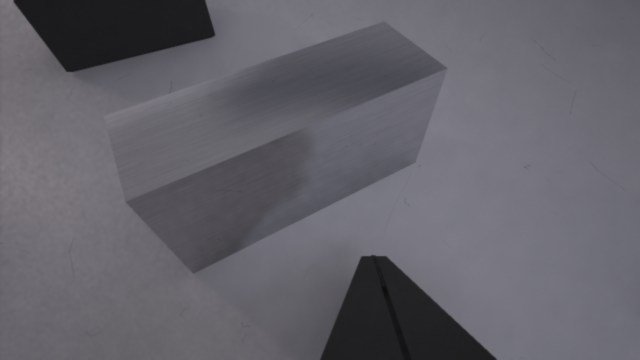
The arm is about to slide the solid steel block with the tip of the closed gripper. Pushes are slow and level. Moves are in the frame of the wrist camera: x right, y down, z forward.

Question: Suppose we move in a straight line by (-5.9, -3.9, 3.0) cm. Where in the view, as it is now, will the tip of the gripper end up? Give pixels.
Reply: (247, 168)

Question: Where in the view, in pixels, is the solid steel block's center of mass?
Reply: (291, 143)

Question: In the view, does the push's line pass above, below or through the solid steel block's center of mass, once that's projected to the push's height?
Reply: Below it

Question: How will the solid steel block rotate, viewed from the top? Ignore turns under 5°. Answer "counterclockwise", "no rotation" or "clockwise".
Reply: clockwise
